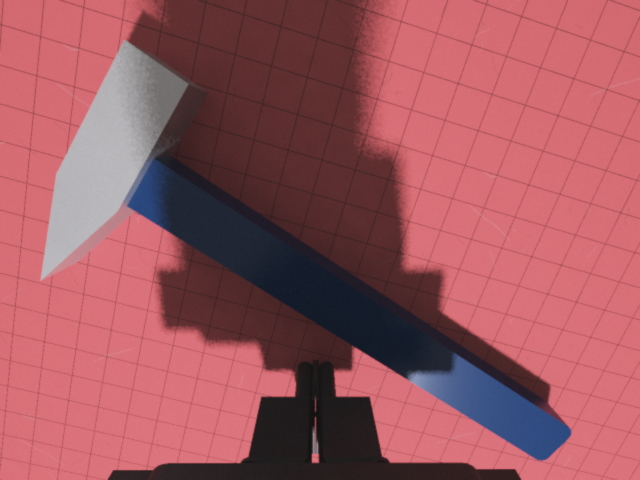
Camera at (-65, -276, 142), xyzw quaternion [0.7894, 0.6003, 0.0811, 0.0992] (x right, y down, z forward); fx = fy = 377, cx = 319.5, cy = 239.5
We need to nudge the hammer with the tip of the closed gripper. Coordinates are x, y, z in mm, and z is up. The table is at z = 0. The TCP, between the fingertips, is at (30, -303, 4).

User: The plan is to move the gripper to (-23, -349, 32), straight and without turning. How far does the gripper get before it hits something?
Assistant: All the way

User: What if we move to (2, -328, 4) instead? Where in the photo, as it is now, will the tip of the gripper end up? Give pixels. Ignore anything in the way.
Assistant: (237, 341)

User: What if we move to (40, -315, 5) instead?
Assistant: (295, 411)

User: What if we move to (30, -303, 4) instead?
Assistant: (315, 383)

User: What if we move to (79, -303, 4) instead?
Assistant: (344, 475)
